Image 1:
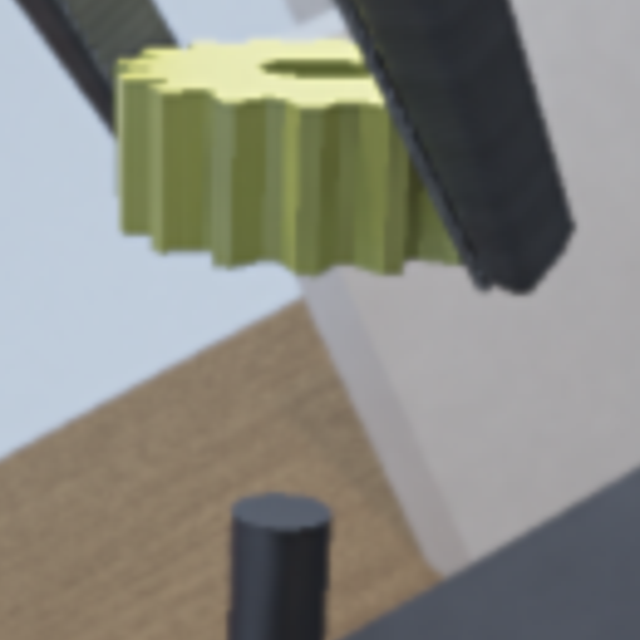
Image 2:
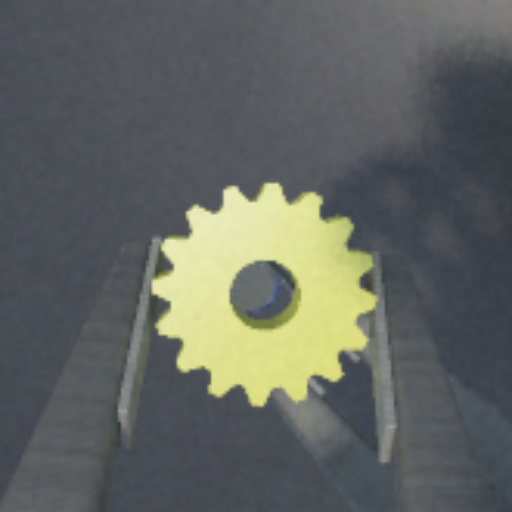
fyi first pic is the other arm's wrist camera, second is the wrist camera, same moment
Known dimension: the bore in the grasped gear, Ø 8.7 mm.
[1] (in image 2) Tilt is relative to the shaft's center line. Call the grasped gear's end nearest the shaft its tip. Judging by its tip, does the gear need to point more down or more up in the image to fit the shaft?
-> down

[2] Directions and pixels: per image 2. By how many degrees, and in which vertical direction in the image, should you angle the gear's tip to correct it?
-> 5° down

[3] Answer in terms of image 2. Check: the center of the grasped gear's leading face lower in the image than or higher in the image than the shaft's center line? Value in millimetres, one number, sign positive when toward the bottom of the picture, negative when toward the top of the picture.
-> 0.0

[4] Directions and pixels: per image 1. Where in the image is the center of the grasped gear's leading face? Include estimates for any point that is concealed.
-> (316, 219)

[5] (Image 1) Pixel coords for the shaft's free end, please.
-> (281, 510)

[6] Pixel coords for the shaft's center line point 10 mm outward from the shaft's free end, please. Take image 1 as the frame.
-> (287, 377)

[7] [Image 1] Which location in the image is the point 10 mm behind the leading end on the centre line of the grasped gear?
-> (321, 74)

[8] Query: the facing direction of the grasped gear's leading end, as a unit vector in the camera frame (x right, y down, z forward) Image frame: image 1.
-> [-0.05, 0.92, 0.38]

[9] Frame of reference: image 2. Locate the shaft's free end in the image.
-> (248, 285)

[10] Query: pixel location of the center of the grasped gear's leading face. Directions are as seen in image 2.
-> (261, 287)

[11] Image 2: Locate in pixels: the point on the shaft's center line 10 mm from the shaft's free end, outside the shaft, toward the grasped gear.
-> (247, 286)

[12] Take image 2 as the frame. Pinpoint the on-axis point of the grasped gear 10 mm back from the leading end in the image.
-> (264, 295)

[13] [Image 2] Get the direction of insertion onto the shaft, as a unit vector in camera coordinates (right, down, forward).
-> [-0.08, 0.19, 0.98]

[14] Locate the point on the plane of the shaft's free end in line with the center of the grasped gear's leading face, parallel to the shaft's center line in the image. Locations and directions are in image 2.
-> (262, 285)

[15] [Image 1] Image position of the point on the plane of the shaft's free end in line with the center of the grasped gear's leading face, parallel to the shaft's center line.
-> (301, 517)

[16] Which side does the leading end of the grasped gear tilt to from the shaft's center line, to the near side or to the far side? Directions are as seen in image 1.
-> far side

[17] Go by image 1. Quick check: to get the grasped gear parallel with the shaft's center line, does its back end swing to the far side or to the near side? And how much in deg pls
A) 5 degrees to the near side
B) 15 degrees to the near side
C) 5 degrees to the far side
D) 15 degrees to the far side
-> C

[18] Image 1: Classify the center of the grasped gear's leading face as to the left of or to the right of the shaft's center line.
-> right

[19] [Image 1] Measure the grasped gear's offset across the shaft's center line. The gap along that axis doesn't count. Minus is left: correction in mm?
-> -1.5 mm

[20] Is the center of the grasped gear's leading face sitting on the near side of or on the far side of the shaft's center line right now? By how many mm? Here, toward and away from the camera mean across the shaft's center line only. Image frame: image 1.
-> 1.4 mm to the near side

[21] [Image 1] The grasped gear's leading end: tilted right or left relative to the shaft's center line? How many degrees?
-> 1 degree right

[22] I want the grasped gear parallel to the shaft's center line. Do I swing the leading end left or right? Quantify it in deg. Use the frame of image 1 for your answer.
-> 1 degree left
